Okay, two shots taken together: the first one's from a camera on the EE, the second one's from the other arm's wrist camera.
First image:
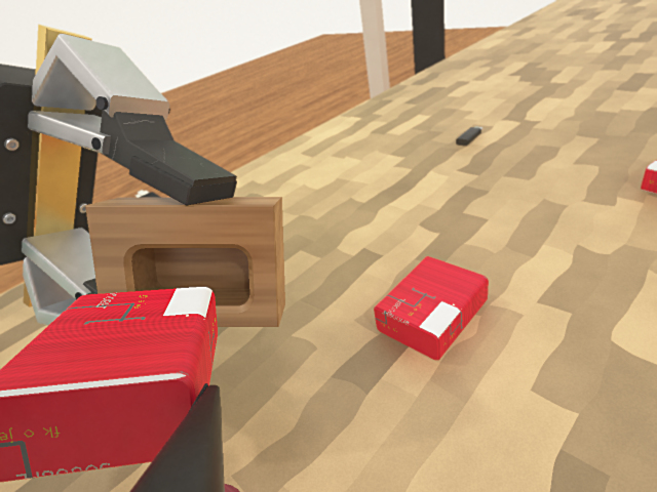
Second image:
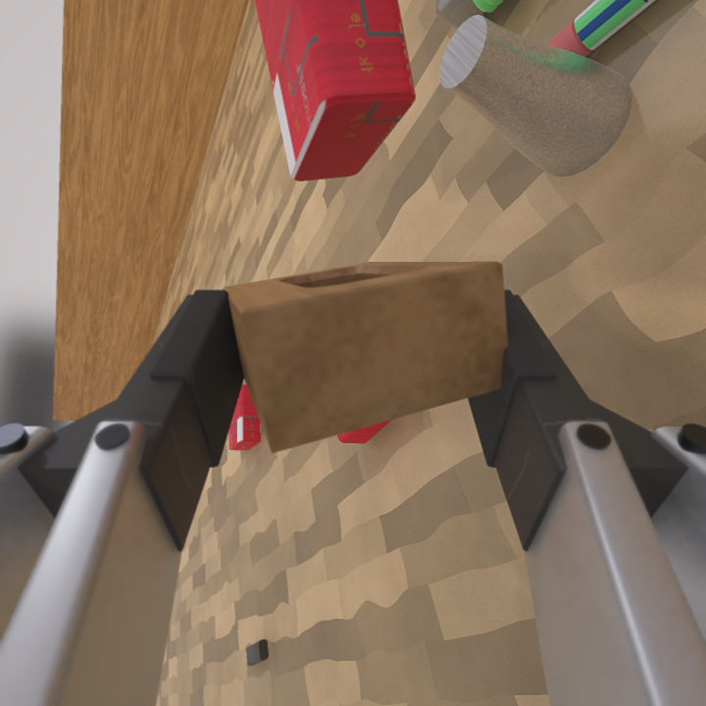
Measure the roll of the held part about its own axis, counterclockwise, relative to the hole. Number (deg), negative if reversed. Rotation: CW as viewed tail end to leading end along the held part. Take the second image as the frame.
0
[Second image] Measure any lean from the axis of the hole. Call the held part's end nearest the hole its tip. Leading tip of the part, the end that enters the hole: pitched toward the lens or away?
Toward the lens
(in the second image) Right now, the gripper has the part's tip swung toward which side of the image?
Right
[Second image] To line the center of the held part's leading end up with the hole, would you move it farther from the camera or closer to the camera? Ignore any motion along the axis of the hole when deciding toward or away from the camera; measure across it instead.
farther
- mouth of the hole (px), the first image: (189, 279)
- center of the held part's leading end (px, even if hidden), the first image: (150, 319)
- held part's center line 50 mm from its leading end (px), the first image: (89, 426)
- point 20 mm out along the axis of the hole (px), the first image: (168, 298)
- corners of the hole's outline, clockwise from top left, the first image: (127, 249), (246, 249), (249, 308), (134, 308)
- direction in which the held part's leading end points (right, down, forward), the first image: [-0.18, -0.24, 0.95]
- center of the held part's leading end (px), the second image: (345, 147)
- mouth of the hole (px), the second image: (343, 274)
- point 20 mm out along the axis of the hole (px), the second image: (329, 185)
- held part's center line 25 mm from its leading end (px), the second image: (322, 29)
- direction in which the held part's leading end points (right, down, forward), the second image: [0.20, 0.98, 0.07]
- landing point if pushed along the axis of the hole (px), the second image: (363, 271)
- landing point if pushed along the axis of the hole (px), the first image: (181, 289)
